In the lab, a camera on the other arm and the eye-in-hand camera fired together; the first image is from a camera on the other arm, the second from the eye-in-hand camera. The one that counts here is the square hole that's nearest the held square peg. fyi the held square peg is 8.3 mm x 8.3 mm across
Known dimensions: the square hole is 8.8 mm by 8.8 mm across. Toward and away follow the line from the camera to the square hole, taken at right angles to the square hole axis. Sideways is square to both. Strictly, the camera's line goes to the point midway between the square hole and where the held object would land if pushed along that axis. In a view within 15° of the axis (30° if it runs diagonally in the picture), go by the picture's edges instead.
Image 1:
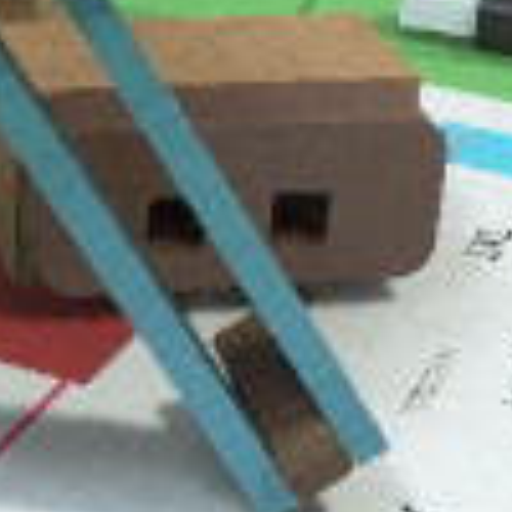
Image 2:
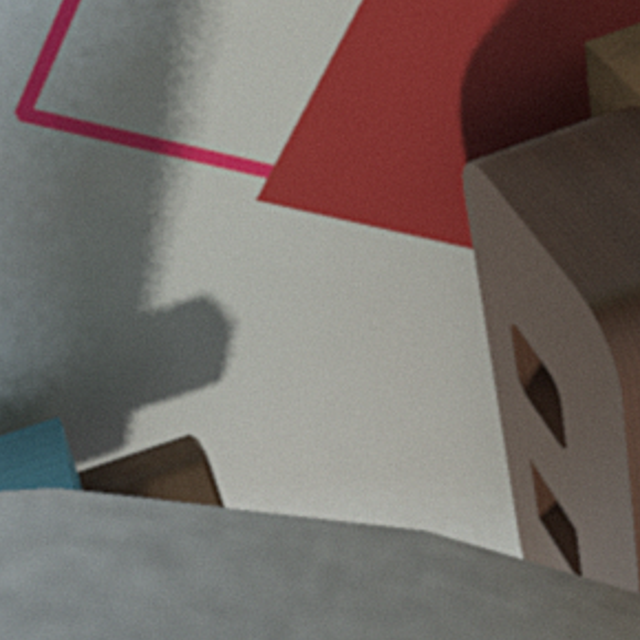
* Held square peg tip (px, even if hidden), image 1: (247, 342)
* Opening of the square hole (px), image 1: (176, 225)
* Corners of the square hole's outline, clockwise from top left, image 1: (148, 198), (209, 195), (204, 251), (144, 254)
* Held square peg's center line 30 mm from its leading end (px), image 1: (315, 465)
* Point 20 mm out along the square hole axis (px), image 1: (216, 290)
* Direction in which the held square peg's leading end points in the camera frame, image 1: [-0.19, -0.39, 0.90]
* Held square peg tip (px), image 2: (214, 483)
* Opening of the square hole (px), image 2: (538, 385)
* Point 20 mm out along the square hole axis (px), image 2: (312, 466)
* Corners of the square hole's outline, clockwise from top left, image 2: (508, 314), (559, 385), (568, 458), (518, 386)
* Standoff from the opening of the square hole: 28.0 mm
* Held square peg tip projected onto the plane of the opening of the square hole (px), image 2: (520, 375)
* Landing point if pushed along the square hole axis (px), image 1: (190, 247)
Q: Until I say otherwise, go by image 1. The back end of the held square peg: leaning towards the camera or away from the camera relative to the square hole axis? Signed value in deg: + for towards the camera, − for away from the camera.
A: +1
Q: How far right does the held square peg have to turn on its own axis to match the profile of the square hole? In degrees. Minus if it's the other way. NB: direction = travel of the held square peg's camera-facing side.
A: +33
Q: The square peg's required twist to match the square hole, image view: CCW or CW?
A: CW
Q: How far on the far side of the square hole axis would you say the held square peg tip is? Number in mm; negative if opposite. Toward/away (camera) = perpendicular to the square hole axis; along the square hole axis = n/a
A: +4.4
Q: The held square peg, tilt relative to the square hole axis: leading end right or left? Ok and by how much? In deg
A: Right, 1°
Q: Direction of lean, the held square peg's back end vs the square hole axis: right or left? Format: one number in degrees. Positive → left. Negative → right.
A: +1
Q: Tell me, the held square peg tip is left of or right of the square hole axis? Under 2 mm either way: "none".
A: none
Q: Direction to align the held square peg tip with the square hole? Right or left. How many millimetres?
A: 0.0 mm
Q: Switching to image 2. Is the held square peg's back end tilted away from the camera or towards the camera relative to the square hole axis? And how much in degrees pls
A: Towards, 1°
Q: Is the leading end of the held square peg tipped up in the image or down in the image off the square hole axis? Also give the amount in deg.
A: Down, 1°
